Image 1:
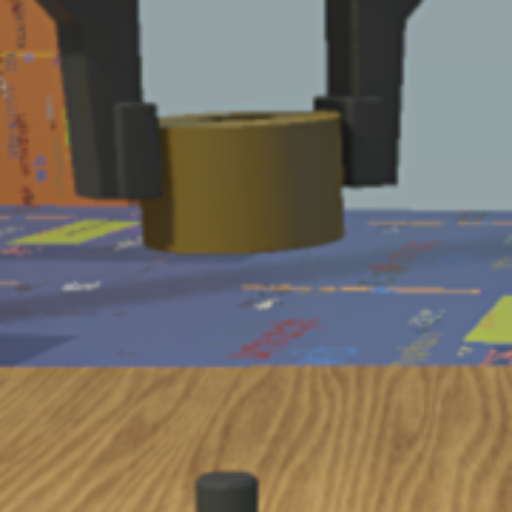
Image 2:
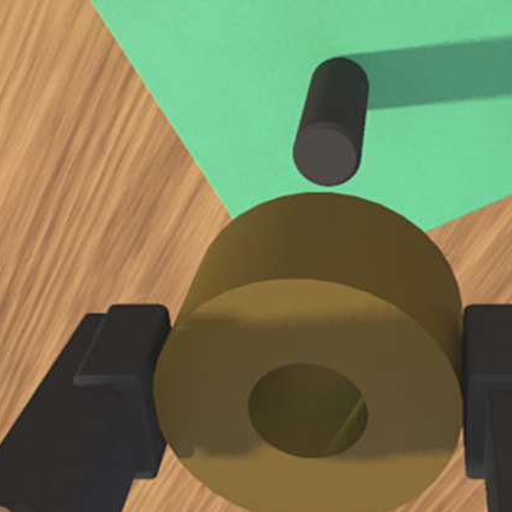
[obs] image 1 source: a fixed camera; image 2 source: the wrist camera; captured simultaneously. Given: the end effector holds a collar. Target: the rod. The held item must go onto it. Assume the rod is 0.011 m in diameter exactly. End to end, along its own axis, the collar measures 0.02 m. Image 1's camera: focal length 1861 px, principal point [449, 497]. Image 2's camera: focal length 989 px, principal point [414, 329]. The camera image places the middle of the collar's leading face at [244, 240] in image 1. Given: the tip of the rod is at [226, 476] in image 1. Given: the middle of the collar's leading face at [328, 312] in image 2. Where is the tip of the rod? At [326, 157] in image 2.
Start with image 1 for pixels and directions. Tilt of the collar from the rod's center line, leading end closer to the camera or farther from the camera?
Farther
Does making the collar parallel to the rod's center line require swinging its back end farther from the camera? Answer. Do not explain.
Yes
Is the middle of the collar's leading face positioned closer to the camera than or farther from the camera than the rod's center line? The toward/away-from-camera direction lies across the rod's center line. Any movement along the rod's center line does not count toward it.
Closer
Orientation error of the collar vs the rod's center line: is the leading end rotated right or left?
Right
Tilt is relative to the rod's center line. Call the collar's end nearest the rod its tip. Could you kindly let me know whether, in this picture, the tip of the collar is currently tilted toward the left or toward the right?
The tip is tilted toward the right.
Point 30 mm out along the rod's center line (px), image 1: [220, 304]
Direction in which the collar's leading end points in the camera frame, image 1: [0.03, 0.96, 0.27]
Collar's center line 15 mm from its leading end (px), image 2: [313, 384]
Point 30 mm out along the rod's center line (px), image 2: [309, 247]
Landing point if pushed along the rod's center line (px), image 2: [347, 177]
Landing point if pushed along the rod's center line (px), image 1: [251, 478]
